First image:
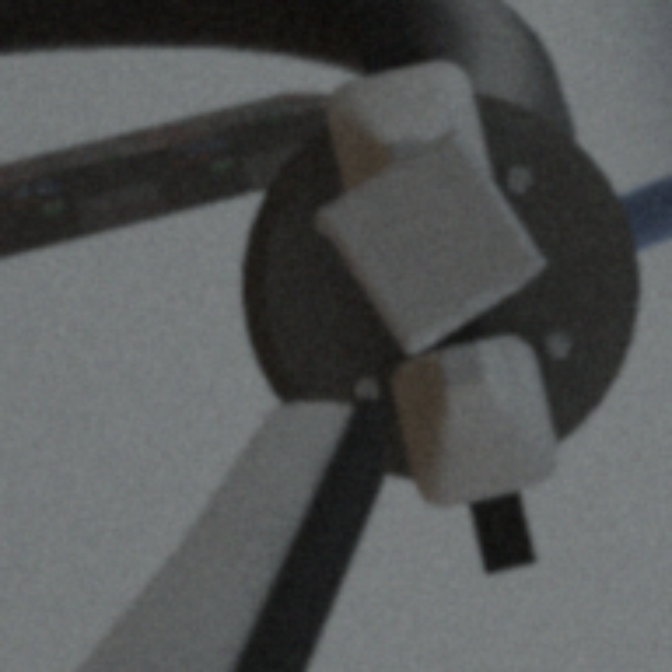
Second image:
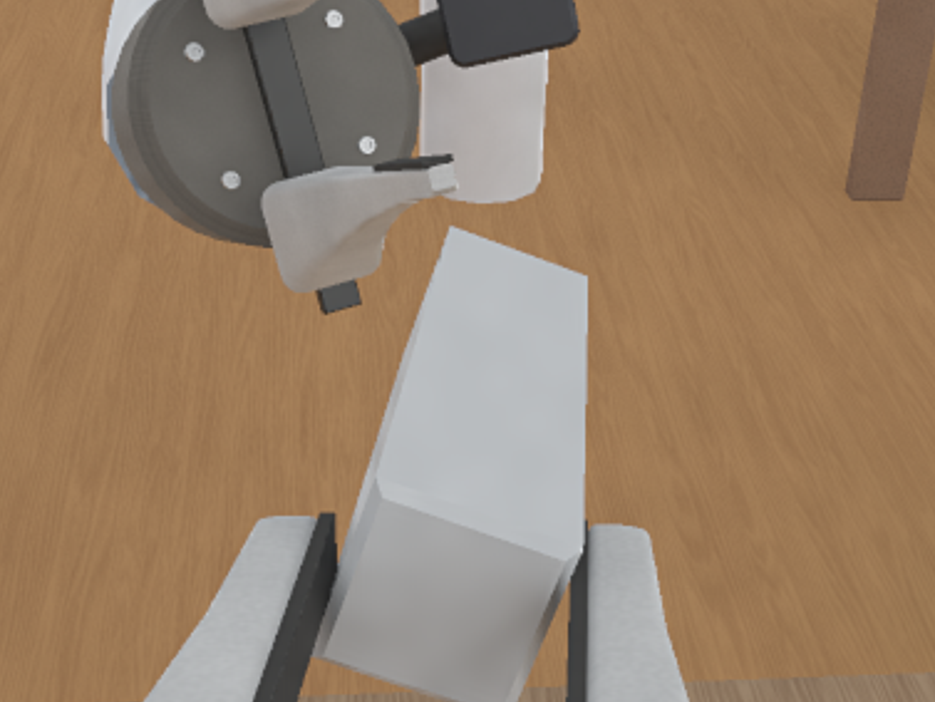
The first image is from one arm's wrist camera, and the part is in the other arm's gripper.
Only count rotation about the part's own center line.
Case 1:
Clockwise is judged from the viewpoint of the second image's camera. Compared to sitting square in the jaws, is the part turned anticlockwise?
No
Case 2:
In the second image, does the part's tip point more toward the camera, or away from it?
Away
